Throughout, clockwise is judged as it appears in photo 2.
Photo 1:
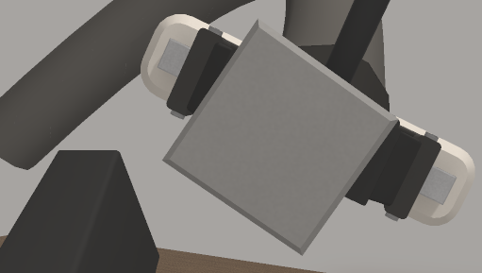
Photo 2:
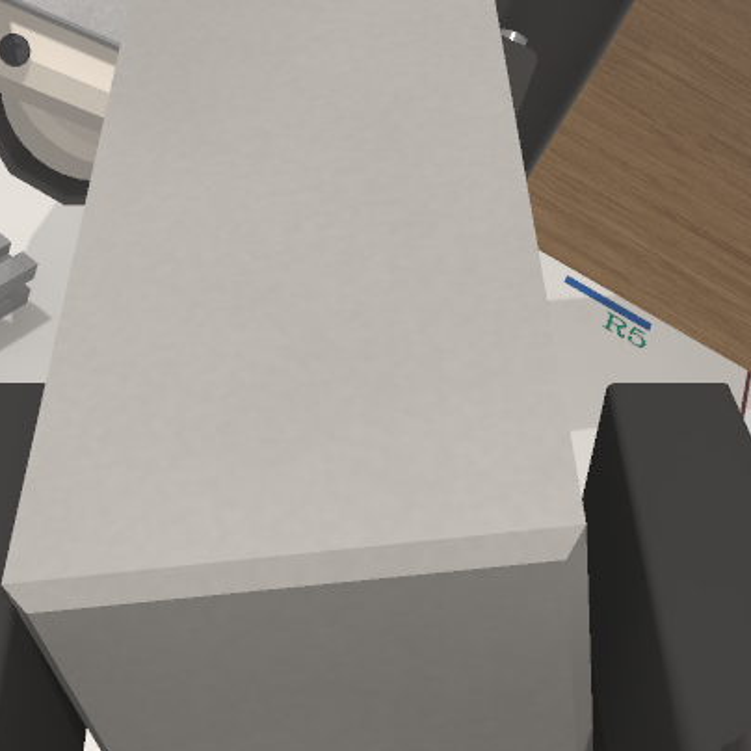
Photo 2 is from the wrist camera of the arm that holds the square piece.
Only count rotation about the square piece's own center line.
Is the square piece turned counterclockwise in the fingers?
yes
